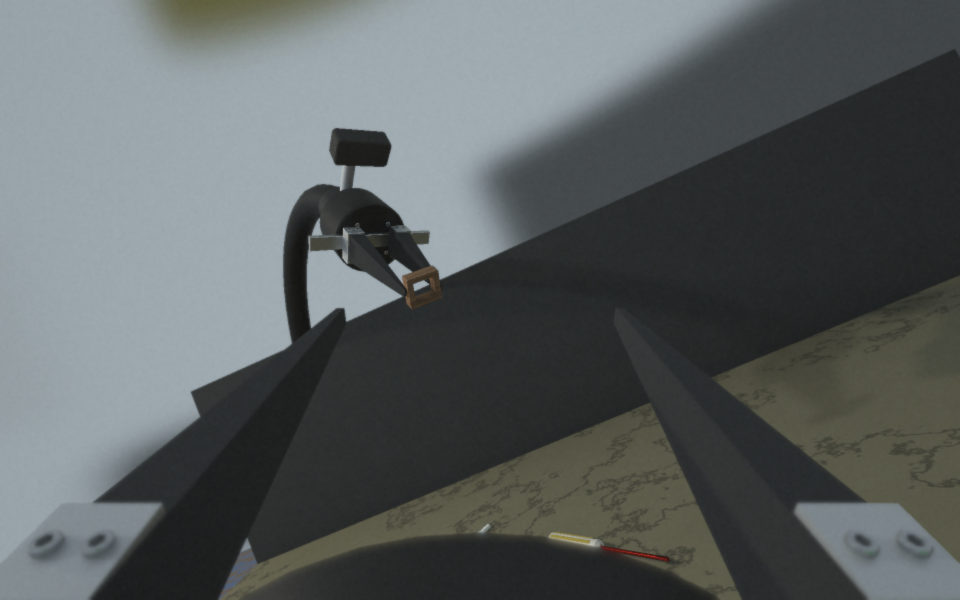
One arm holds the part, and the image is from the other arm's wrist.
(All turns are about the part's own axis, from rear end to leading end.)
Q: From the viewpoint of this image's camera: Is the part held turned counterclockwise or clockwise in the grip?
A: Counterclockwise
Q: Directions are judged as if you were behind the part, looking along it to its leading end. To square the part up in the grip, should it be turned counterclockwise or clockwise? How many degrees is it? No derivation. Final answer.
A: 15° counterclockwise
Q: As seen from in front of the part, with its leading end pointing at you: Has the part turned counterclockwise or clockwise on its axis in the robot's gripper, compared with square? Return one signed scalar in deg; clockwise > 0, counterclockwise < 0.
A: -15
